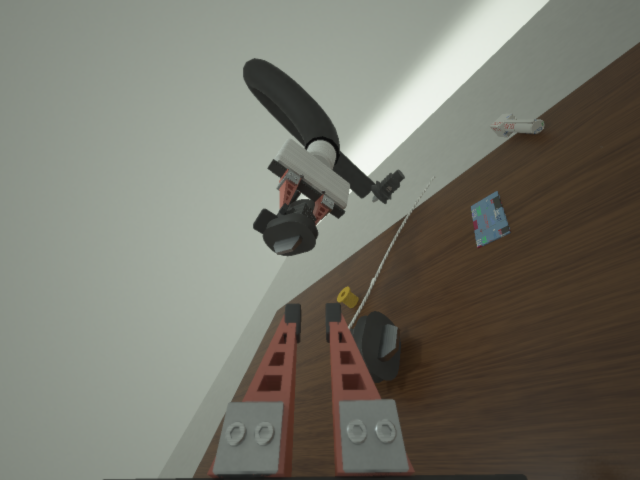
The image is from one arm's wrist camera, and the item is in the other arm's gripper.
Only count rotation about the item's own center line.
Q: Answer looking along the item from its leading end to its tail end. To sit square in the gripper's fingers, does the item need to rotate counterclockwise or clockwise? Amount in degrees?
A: counterclockwise, 25 degrees
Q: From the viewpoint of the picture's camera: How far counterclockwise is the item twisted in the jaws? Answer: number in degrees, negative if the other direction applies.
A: -25
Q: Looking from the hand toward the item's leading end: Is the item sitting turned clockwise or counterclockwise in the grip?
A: counterclockwise
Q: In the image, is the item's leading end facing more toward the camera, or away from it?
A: toward
